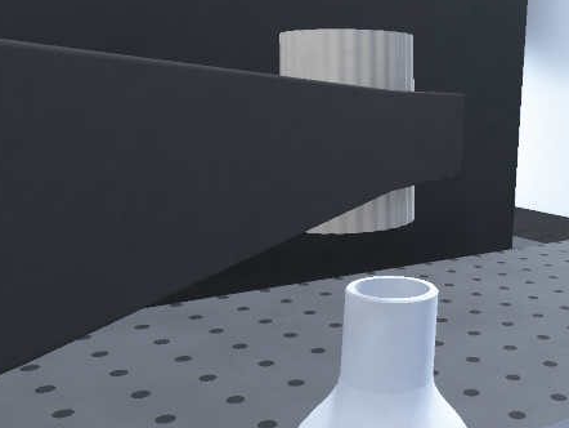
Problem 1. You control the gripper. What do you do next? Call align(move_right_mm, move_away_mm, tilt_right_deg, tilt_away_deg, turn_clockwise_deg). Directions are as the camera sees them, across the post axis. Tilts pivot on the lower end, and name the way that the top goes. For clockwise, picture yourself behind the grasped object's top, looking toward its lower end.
align(8.0, 6.1, 4, 1, 0)
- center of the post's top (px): (392, 287)
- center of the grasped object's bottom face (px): (349, 220)
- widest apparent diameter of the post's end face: 92 px
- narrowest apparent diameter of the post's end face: 25 px
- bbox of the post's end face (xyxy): [345, 275, 437, 301]
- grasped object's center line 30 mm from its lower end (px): (347, 41)

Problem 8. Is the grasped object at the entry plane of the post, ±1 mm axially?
no
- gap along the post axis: 13 mm
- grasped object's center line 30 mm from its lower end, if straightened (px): (360, 42)
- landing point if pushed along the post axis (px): (344, 296)
